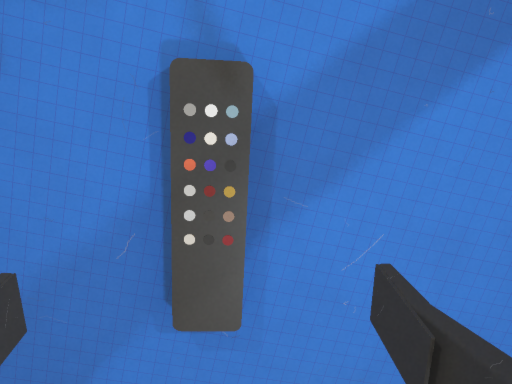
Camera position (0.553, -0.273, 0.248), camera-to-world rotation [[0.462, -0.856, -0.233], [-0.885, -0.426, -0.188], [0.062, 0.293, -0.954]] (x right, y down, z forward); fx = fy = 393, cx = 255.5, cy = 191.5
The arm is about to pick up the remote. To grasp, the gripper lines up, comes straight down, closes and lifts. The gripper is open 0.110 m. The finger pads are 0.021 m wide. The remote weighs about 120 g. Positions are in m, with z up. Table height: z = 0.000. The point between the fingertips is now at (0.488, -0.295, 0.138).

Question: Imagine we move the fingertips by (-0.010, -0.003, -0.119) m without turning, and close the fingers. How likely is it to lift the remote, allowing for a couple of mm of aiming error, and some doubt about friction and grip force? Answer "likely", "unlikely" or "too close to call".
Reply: too close to call

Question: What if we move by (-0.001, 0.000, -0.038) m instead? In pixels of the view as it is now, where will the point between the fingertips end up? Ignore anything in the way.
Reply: (207, 248)

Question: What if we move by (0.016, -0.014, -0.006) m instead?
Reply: (263, 263)
